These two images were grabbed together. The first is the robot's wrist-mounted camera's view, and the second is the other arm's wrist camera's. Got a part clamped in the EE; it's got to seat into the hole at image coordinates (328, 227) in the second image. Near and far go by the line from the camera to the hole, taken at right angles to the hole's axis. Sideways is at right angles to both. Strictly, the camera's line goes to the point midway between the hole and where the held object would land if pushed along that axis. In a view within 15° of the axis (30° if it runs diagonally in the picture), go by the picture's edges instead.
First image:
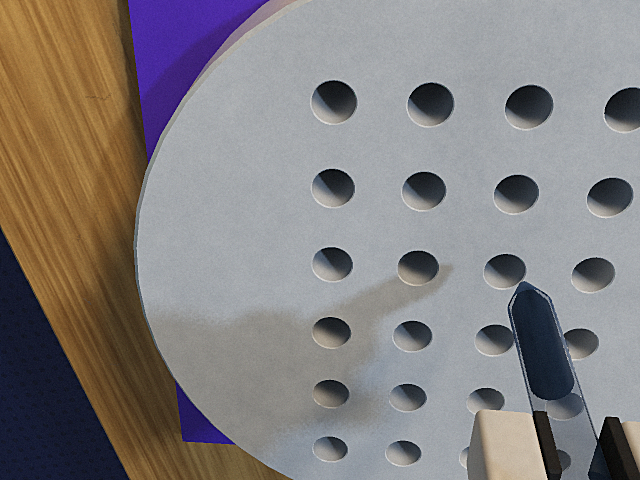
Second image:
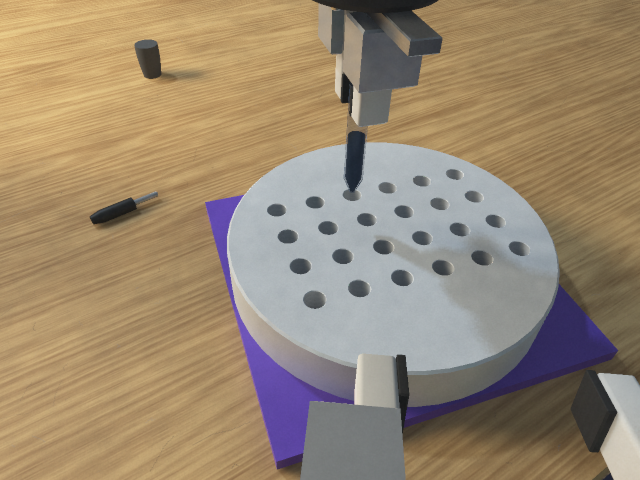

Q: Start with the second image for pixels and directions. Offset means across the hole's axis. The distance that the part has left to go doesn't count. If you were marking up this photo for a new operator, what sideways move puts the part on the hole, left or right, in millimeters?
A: Left, 12 mm

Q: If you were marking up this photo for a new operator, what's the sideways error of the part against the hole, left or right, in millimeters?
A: Right, 12 mm

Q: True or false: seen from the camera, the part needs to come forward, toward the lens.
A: True

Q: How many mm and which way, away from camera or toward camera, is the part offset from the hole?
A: 5 mm away from the camera.
